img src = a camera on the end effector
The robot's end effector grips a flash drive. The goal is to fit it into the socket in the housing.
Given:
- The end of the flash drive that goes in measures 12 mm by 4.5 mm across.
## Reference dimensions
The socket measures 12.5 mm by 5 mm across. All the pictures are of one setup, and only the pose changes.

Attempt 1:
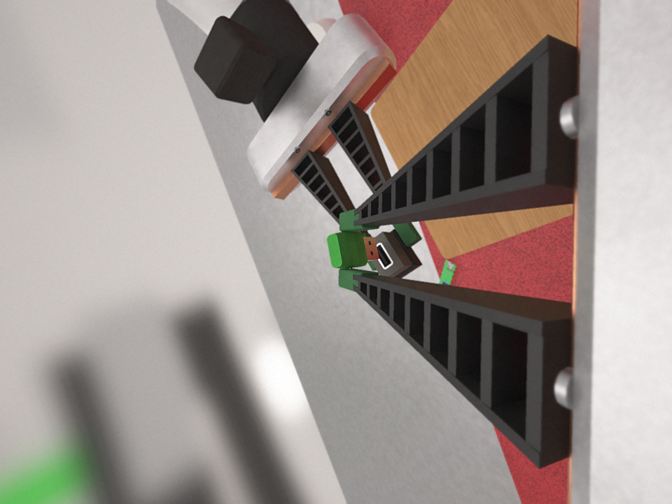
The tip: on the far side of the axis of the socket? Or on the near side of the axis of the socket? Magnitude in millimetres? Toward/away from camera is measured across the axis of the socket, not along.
Near side, 0.6 mm
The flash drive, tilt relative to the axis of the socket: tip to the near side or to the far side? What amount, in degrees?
Near side, 7°
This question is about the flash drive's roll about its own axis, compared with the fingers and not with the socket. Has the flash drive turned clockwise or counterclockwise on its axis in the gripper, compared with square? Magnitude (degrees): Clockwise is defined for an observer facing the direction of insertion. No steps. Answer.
Counterclockwise, 13°
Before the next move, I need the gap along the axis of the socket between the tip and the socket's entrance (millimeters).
10.8 mm

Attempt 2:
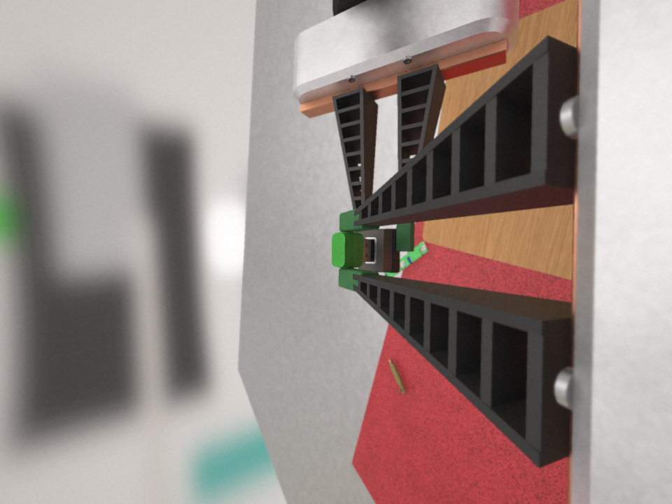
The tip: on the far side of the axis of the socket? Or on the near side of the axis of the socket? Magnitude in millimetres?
0.0 mm
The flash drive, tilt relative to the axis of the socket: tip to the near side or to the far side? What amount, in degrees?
0°
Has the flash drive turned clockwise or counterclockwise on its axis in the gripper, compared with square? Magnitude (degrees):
0°
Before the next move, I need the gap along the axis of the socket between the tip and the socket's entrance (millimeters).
4.5 mm

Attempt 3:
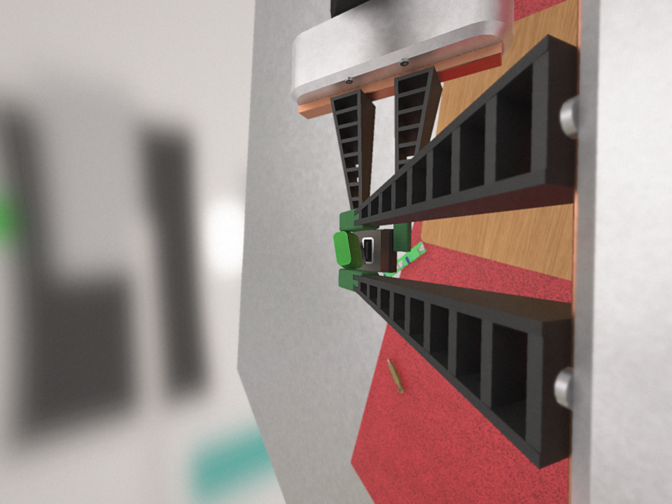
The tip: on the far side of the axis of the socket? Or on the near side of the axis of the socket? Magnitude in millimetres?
Far side, 1.9 mm
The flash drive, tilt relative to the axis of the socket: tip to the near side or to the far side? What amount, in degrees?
Far side, 11°
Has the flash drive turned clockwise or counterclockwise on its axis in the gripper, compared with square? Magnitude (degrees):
Counterclockwise, 12°
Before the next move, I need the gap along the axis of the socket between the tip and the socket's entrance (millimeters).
5.4 mm

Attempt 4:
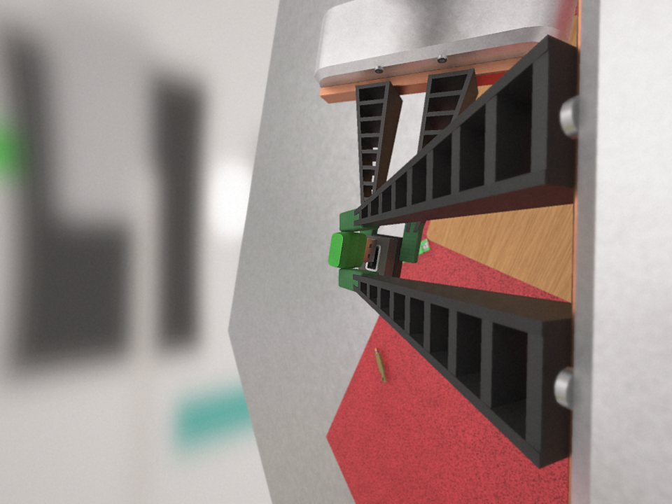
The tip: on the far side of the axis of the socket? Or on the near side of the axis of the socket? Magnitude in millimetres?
Near side, 0.1 mm
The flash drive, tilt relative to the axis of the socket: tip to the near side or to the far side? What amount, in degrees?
Near side, 9°
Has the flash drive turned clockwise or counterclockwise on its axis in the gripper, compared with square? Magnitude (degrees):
Clockwise, 11°
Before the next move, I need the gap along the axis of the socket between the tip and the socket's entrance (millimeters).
1.4 mm

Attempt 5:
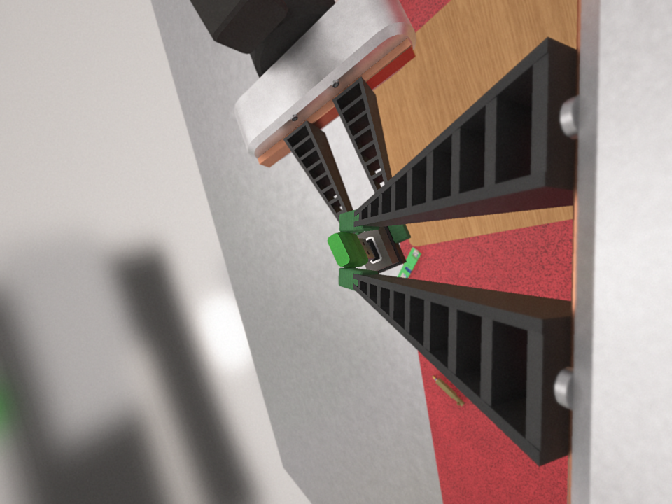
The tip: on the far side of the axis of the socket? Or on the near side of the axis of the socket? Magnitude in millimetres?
Far side, 0.2 mm
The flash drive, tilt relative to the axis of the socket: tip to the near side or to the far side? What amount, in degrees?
Near side, 2°
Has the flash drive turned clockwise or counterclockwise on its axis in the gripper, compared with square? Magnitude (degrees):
Counterclockwise, 29°
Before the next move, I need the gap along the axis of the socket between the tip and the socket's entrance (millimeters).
7.0 mm

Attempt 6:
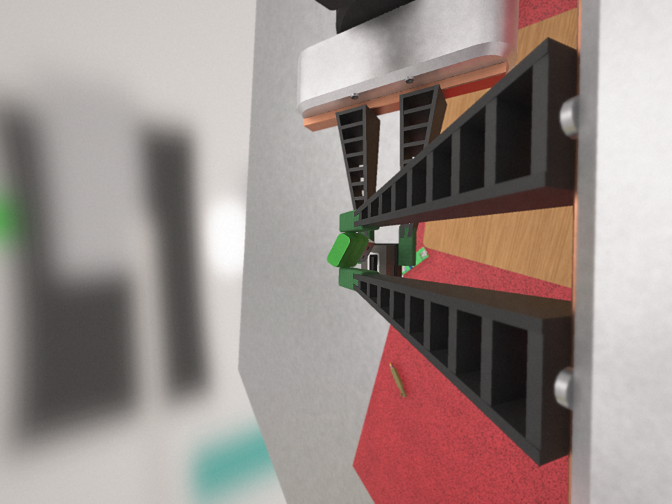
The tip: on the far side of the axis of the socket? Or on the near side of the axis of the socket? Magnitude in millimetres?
Near side, 0.5 mm
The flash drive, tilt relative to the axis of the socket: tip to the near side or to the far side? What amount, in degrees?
0°
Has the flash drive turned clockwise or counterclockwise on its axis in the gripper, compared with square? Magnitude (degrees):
Clockwise, 30°
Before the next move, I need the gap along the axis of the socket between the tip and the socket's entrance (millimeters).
8.6 mm

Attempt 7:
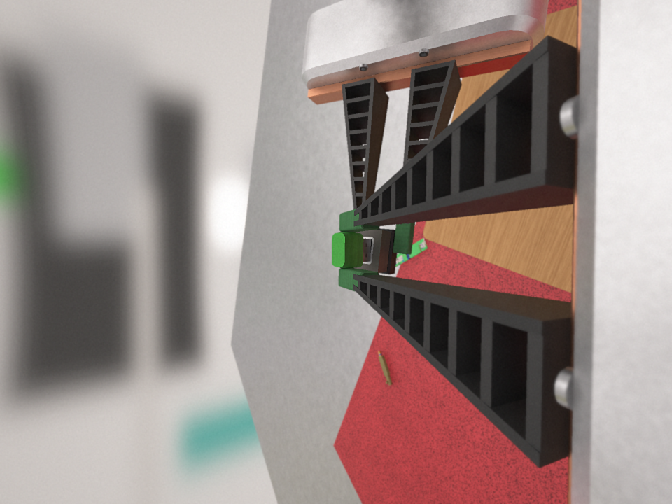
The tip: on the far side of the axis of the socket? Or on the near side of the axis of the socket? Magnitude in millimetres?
Near side, 0.2 mm
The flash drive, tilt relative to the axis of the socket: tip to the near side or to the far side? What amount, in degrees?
0°
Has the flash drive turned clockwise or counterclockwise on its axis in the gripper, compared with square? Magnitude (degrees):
0°
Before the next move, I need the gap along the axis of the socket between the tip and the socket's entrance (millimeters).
0.1 mm

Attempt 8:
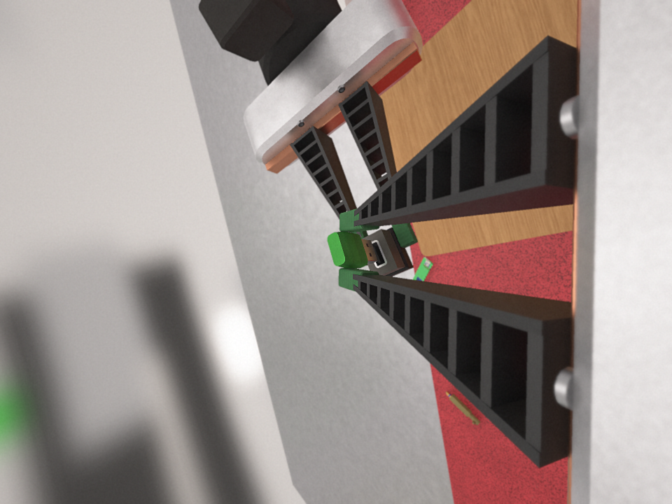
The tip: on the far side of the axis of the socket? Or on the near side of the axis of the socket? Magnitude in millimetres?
Far side, 1.5 mm
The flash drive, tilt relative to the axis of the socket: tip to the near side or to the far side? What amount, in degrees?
Near side, 7°
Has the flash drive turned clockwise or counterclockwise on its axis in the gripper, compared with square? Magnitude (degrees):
Counterclockwise, 23°
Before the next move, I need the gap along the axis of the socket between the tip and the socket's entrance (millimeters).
4.4 mm
